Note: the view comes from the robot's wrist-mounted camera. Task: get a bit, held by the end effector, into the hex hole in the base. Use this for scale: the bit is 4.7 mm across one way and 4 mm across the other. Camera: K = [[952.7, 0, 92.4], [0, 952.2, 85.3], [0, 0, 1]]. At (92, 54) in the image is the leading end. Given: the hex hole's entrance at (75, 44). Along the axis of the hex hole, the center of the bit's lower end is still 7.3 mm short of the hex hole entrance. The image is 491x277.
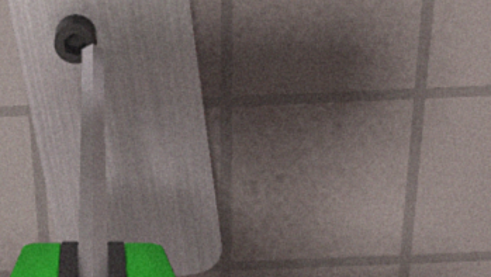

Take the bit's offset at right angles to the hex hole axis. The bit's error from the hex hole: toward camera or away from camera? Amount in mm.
Toward camera, 0.7 mm.
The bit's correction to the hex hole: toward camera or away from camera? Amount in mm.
Away from camera, 0.7 mm.
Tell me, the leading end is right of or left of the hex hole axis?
right
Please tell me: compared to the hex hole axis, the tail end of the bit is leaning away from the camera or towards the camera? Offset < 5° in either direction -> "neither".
away
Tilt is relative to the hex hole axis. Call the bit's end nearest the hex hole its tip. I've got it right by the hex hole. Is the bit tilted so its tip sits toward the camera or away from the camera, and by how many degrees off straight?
Tip toward the camera, 8°
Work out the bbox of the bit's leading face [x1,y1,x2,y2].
[82, 44, 103, 63]
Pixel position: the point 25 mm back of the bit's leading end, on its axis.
(92, 121)
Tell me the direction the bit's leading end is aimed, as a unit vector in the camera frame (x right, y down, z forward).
[0.00, -0.50, 0.87]
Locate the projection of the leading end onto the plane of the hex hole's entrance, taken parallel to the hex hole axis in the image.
(92, 41)
